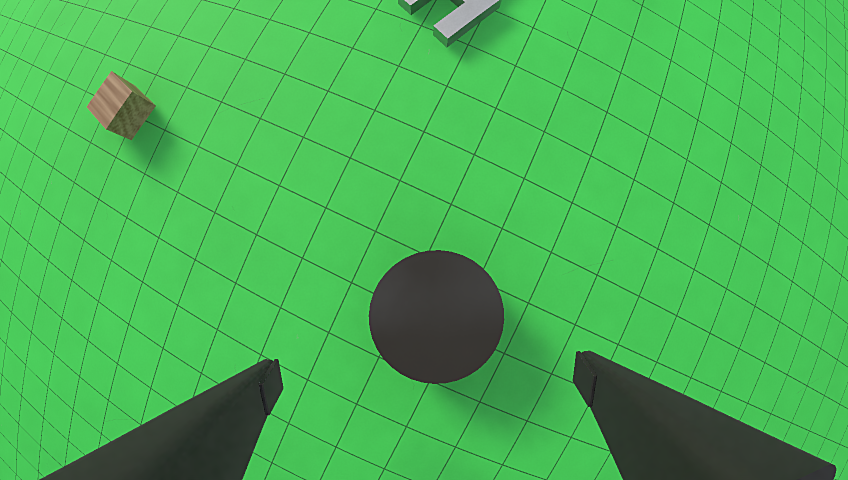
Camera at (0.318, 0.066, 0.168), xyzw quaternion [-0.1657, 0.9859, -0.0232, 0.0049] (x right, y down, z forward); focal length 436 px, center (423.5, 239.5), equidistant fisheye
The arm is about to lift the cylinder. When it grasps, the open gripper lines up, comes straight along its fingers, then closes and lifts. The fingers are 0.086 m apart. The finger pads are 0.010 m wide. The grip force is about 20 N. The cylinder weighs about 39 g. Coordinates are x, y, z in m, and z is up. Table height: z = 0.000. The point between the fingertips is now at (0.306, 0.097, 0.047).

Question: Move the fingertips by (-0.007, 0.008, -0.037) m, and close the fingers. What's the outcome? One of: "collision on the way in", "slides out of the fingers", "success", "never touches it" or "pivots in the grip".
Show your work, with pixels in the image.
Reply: Open fingertips: (322, 375) and (549, 368)
Their height above the table: 0.010 m
Way in: clear.
The fingers overlap it by 0.011 m from their tips.
They meet a corner or a slope.
That's too steep for friction to hold.
Answer: slides out of the fingers
